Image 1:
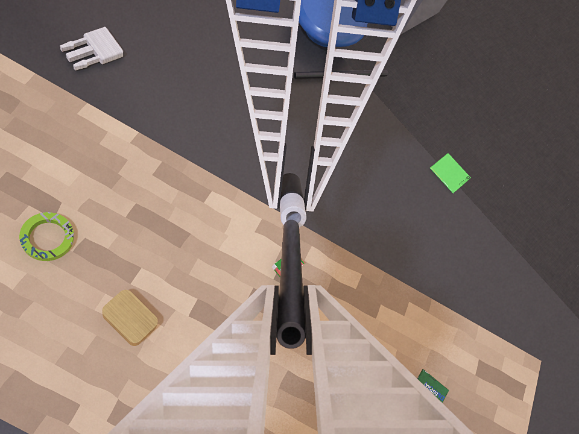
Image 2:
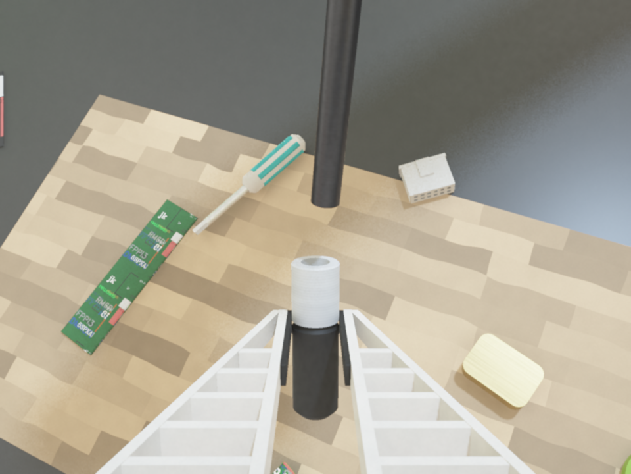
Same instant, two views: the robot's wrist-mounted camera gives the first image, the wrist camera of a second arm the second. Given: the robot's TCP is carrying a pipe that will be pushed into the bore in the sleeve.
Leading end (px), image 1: (291, 227)
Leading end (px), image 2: (325, 201)
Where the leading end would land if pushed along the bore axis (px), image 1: (289, 210)
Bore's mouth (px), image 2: (315, 261)
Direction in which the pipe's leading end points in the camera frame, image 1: [0.00, -0.22, 0.98]
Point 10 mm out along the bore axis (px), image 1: (294, 228)
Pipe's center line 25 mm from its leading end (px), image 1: (291, 242)
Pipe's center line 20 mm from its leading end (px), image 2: (333, 117)
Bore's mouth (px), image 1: (293, 218)
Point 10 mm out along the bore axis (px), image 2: (315, 221)
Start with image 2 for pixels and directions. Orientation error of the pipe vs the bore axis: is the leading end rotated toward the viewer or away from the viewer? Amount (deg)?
Away, 15.1°
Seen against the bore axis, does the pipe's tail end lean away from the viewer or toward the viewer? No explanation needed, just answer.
Toward
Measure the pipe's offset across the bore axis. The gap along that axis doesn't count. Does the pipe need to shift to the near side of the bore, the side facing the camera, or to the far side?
far
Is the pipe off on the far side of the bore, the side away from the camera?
No
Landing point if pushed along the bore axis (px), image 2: (324, 265)
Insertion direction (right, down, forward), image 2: [0.00, 0.97, 0.24]
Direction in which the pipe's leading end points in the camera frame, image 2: [-0.08, 0.87, 0.48]
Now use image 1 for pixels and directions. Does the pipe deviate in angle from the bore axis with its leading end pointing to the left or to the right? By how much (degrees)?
Right, 1.3°
